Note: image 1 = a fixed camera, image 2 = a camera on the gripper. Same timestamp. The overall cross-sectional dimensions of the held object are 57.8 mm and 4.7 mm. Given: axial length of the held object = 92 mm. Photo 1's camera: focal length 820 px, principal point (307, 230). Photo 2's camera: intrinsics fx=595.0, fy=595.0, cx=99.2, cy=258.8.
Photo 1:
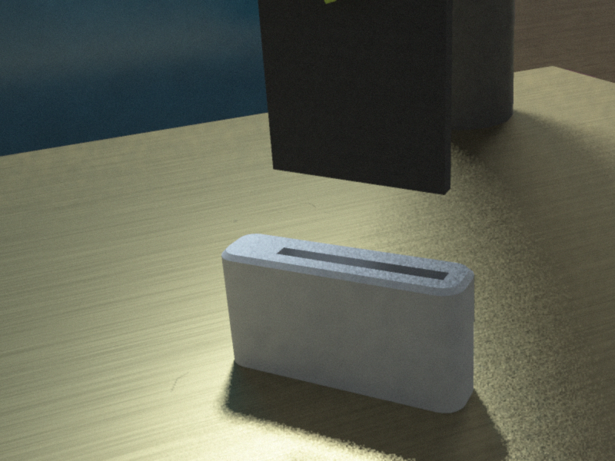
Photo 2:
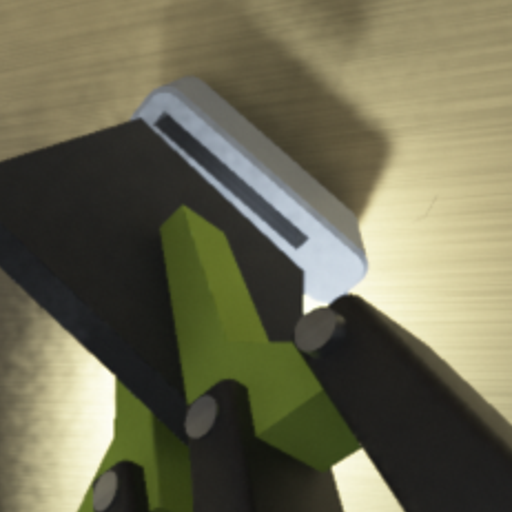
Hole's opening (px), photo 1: (358, 262)
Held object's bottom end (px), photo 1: (357, 179)
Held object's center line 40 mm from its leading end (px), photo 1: (352, 49)
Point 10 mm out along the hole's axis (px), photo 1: (357, 234)
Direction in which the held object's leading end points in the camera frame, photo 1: [0.07, 0.90, 0.44]
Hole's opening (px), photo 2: (230, 180)
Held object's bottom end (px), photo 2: (215, 200)
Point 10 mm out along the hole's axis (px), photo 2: (226, 188)
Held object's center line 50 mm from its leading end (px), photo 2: (180, 255)
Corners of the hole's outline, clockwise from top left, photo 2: (164, 110), (309, 238), (296, 250), (152, 124)
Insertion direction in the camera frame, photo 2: [0.31, -0.34, 0.89]
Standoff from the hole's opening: 29.0 mm
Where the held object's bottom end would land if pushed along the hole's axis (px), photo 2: (228, 175)
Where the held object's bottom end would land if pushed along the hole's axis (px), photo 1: (362, 264)

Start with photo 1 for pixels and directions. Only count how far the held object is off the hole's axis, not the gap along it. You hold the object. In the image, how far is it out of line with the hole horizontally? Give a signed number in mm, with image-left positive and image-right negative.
-1.0 mm

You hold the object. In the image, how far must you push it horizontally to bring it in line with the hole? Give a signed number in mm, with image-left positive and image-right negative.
+1.0 mm

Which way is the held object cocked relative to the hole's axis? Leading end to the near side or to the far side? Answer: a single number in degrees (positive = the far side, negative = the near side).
3

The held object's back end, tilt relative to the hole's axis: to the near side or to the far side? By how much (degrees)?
Near side, 3°

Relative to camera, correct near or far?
Far

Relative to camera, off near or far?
Near

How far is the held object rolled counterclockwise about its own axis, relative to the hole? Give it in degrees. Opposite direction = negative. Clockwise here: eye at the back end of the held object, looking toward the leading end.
-1

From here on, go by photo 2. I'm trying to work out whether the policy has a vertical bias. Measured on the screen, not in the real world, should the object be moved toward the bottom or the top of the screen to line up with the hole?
Bottom

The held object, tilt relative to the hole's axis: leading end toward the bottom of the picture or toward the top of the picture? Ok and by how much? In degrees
Down, 3°
